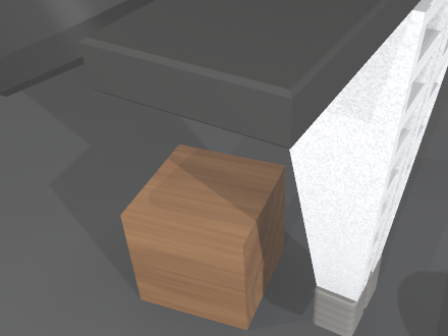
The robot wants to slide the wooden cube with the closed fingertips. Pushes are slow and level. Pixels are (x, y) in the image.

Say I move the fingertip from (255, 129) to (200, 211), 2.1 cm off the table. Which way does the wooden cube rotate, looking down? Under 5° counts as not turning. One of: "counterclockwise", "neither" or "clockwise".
counterclockwise
